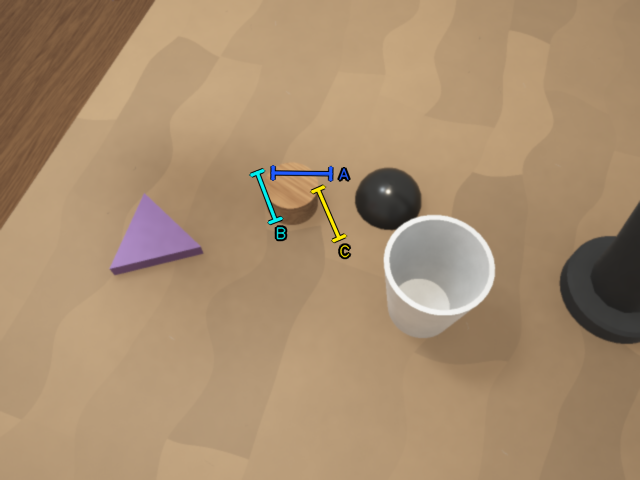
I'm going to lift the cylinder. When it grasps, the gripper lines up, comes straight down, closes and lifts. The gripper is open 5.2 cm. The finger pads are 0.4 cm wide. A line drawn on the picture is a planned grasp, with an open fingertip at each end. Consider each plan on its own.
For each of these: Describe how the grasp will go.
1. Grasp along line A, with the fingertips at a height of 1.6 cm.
A finger catches its edge, and pushes it aside.
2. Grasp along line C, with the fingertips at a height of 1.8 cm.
A finger hits the cylinder on the way in.
